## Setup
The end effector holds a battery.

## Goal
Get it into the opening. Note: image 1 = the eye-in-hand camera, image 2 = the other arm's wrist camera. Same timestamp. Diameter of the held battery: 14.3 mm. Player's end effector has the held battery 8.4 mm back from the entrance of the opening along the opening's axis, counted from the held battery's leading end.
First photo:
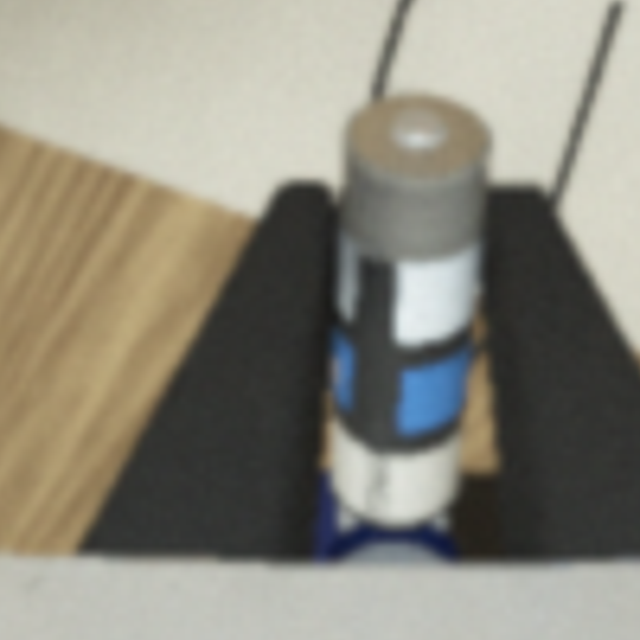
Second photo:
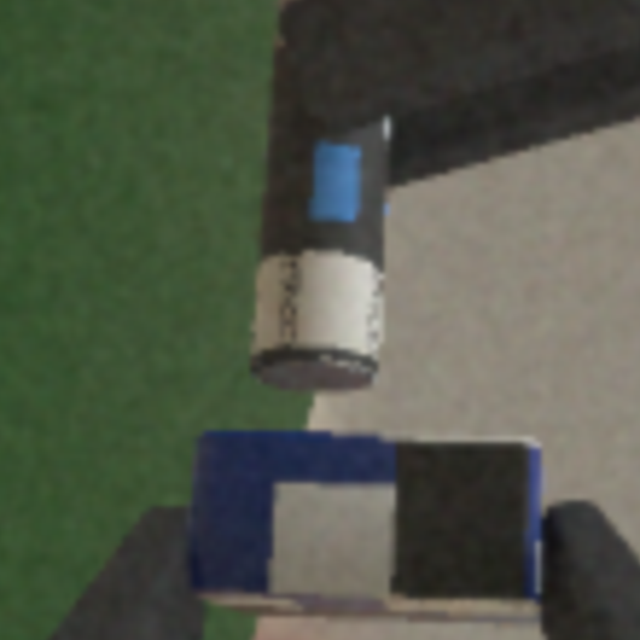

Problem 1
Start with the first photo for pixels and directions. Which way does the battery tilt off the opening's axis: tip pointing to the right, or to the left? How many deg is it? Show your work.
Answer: Tip at [394, 484]
50 mm back along its center line: [418, 133]
If it were straight, that would be at [391, 134]
The difference has a component of 26.5 px to the right
At about 10.55 px/mm, that's 26.5 / 10.55 = 2.5 mm
Its back end leans asin(2.5 / 50) = 3° that way, so its tip points to the left
Final answer: left, 3°

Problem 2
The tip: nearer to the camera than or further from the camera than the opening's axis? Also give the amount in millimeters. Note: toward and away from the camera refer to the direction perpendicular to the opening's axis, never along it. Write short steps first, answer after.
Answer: The first photo: tip at [394, 484], opening at [392, 564]
The second photo: tip at [314, 378], opening at [355, 452]
Let g be the gap along the axis, d the offset away from the first photo's camera, and s the offset to the right in the first photo
s ≈ 0.3 mm
In the first photo it looks 9.2 mm out along the axis: 0.62 g + 0.78 d = 9.2
In the second photo it looks 8.1 mm out along the axis: 0.99 g - 0.02 d - 0.17 s = 8.1
Solving: g = 8.3 mm, d = 5.2 mm
Final answer: further, 5.2 mm
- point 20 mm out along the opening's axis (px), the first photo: [391, 448]
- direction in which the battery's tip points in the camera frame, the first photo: [-0.05, 0.82, 0.58]
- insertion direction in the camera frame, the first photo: [0.00, 0.81, 0.58]
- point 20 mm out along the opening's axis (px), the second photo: [363, 278]
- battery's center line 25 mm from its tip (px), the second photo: [326, 172]
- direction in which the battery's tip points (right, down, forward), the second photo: [-0.05, 0.97, -0.22]
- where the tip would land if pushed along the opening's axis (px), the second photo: [310, 452]
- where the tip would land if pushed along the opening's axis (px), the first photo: [394, 531]

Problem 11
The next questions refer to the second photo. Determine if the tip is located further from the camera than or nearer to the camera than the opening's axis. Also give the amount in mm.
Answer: further, 1.0 mm
